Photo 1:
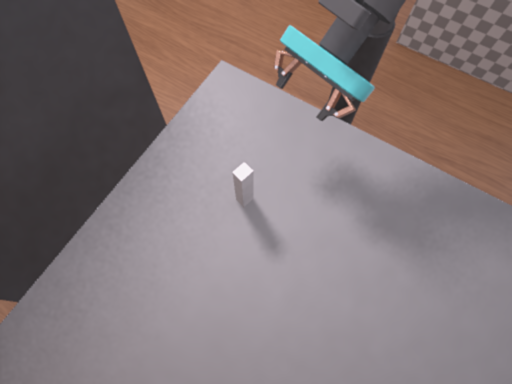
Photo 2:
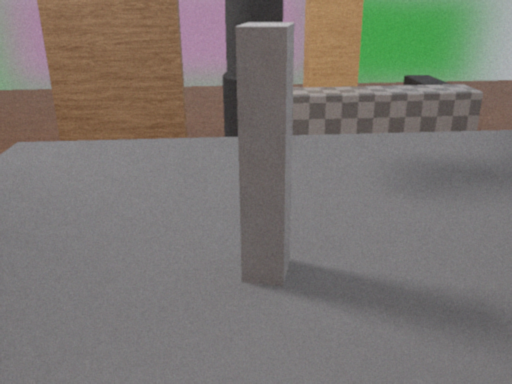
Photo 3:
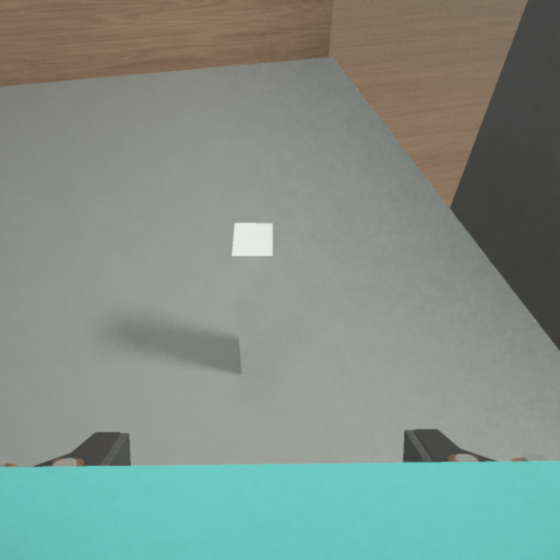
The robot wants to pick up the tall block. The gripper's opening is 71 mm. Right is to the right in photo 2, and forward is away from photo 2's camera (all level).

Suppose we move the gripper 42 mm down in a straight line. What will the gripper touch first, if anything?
Nothing
